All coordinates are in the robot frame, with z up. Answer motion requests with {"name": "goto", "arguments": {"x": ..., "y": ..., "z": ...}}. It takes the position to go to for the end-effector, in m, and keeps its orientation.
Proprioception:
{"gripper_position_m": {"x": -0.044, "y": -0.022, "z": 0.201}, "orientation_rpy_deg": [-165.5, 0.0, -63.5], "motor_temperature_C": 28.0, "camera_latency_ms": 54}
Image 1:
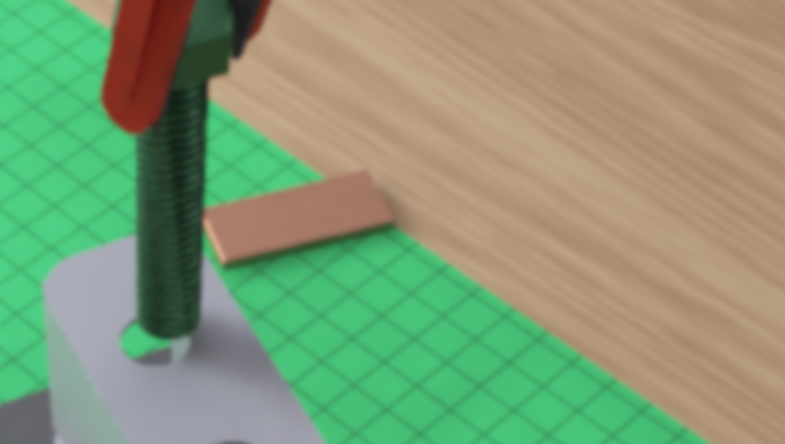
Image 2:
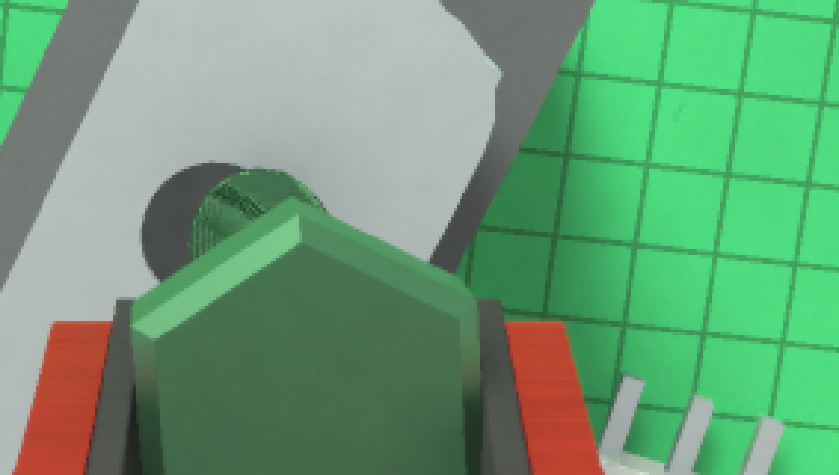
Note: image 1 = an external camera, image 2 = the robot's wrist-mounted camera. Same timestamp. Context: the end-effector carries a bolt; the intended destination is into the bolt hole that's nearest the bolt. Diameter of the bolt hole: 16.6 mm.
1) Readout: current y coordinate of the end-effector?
-0.022 m
